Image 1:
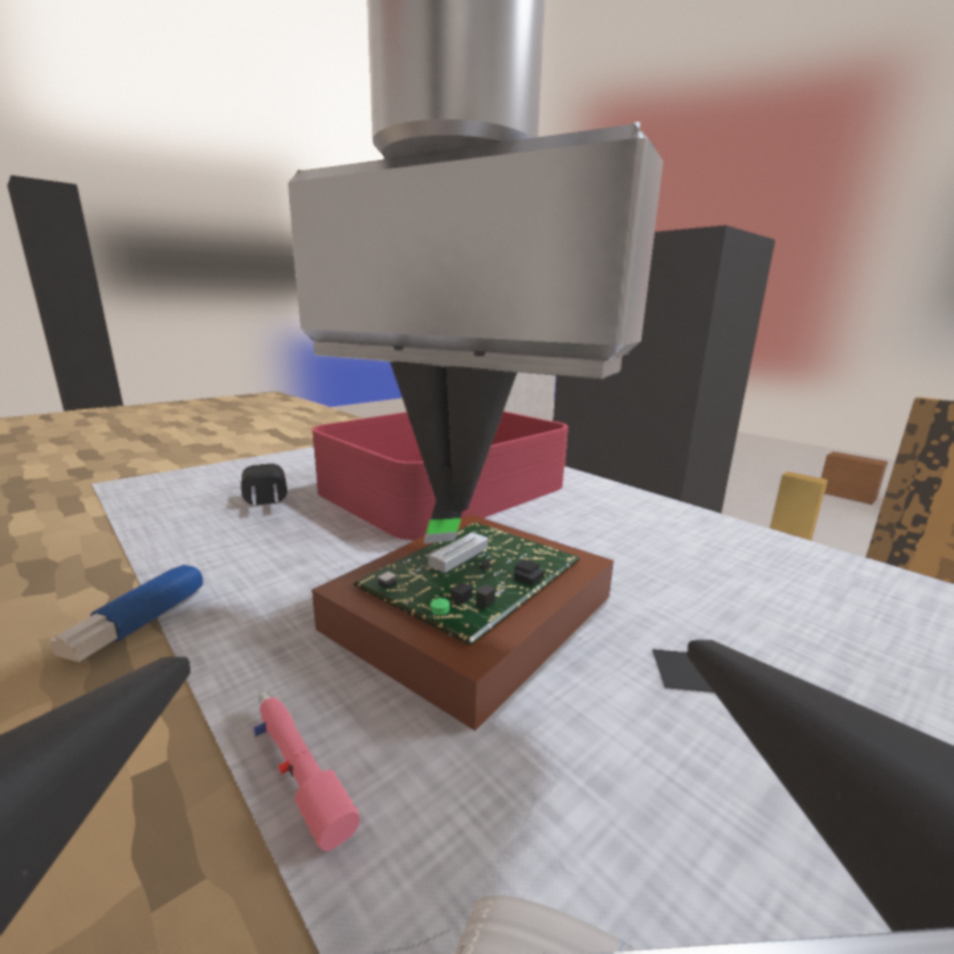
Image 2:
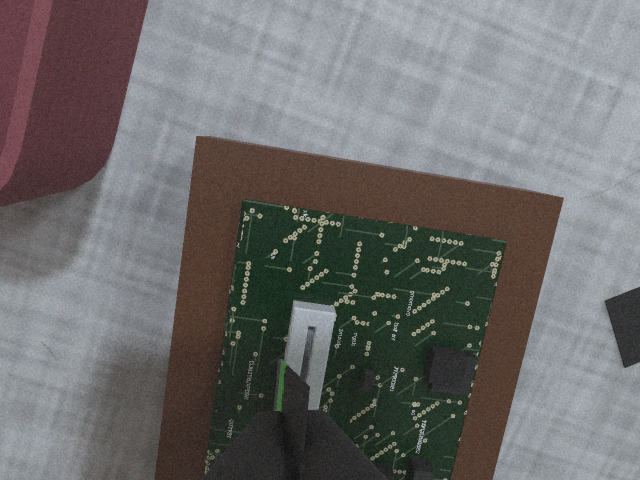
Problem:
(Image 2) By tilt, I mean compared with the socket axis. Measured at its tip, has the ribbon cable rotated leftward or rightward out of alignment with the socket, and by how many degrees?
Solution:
Leftward, 8°

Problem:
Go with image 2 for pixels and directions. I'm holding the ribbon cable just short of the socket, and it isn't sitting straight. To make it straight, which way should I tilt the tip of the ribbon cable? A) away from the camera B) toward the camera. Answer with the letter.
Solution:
B

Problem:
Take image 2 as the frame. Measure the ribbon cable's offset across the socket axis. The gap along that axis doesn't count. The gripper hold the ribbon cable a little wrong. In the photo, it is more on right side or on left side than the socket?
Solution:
Left side

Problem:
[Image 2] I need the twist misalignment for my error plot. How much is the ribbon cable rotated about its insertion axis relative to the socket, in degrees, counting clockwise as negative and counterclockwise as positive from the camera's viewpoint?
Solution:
2°

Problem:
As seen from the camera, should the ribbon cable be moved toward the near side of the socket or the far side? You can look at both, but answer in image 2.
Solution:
near

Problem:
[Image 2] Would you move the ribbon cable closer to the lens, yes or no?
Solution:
Yes

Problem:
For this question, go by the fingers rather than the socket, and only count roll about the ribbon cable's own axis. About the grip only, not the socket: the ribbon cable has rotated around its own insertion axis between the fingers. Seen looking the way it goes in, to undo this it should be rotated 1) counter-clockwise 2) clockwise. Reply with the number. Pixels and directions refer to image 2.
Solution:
1

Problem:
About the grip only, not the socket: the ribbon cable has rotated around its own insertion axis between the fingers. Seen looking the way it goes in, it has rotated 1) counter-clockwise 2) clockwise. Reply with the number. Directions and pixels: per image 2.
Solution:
2

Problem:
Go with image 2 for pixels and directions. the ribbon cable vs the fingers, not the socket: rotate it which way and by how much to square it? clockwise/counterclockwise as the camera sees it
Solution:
counterclockwise, 6°
